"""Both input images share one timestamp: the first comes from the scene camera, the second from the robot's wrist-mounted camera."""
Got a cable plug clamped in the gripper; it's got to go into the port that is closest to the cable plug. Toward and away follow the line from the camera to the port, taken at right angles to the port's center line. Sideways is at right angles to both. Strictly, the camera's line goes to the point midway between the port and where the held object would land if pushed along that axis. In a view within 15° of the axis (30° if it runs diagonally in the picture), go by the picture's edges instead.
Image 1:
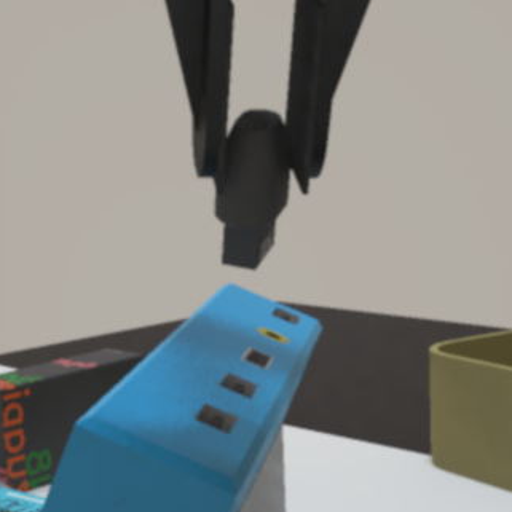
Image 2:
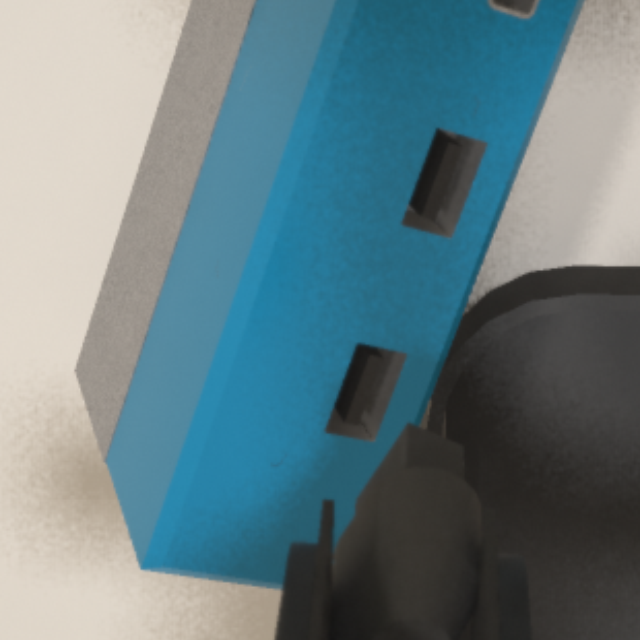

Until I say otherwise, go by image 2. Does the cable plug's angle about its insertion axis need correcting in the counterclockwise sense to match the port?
Yes.
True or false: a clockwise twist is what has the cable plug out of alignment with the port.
True
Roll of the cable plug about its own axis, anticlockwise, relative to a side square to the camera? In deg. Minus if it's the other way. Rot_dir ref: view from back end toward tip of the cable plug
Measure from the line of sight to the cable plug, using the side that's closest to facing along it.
-25.8
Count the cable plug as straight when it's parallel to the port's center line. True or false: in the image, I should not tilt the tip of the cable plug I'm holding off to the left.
False
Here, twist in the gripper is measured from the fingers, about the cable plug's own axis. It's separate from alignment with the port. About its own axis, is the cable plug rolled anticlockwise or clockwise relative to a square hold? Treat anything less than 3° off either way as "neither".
Clockwise
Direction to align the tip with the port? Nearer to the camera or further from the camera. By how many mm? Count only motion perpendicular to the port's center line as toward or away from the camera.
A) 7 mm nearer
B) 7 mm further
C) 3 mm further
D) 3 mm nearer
B
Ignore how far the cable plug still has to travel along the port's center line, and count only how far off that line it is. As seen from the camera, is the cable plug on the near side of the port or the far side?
near
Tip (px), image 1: (248,254)
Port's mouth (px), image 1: (216,418)
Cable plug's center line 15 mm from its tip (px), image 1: (253,179)
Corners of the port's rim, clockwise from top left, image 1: (205,402), (239,417), (229,434), (193,418)
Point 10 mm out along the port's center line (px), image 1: (236,369)
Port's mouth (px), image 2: (365,393)
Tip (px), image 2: (409,472)
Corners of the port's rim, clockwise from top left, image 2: (357,342), (407,353), (374,442), (323,432)
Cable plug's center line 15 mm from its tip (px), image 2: (404,573)
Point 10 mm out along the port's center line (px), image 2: (391,429)
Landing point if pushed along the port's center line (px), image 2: (329,356)
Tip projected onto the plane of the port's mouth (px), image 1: (188,399)
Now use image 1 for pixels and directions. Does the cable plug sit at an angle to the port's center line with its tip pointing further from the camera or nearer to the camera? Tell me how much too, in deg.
Further, 16.8°
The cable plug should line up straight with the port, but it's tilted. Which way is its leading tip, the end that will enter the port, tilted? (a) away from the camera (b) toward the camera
a
